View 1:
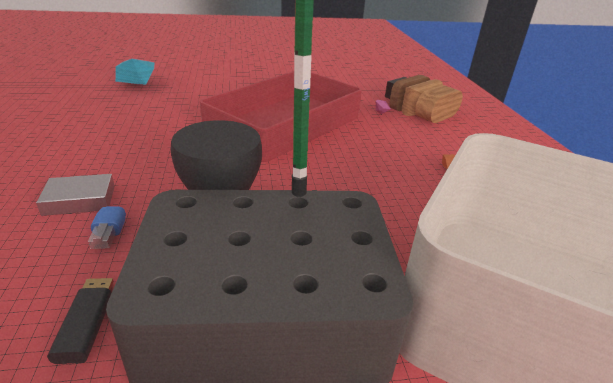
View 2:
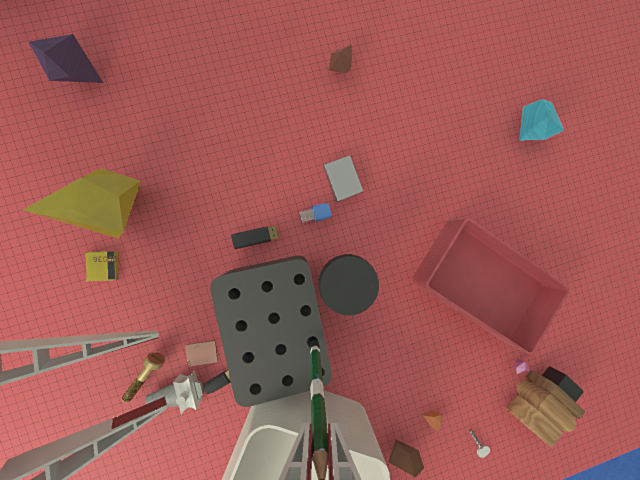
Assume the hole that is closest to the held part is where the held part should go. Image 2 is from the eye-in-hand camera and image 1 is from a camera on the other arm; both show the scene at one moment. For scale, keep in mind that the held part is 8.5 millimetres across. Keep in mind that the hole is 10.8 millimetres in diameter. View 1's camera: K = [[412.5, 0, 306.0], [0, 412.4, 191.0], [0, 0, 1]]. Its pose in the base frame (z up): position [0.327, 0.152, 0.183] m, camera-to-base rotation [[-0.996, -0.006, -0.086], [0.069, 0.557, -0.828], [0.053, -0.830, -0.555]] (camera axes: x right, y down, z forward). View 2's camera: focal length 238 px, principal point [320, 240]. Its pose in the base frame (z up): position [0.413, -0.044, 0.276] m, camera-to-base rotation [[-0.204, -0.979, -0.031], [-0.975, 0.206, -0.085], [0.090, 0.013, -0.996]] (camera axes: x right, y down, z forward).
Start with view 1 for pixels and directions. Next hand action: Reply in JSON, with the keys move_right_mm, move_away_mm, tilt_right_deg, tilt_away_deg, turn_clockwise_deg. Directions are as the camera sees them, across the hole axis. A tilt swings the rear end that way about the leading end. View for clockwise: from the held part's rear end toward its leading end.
{"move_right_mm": -0.2, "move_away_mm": -1.6, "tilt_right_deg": 1, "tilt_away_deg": 2, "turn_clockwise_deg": 0}
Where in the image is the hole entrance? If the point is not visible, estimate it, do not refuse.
[298, 202]
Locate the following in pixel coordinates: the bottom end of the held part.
[299, 193]
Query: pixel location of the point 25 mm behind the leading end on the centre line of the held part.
[300, 155]
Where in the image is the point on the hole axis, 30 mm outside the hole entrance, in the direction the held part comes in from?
[300, 155]
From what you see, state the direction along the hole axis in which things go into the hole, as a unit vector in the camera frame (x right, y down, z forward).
[-0.05, 0.83, 0.55]
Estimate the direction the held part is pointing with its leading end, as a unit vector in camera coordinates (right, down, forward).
[-0.03, 0.81, 0.59]
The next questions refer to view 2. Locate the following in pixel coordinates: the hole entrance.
[312, 341]
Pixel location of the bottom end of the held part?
[314, 344]
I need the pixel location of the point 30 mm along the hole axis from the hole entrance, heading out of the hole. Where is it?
[314, 357]
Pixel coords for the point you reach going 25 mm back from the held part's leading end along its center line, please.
[315, 357]
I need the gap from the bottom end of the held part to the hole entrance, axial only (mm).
5 mm
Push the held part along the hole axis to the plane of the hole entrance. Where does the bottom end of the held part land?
[314, 341]
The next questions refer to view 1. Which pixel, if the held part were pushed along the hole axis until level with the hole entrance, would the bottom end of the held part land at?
[298, 200]
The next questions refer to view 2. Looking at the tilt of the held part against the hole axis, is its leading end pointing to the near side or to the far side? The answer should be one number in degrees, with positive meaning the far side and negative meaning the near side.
1
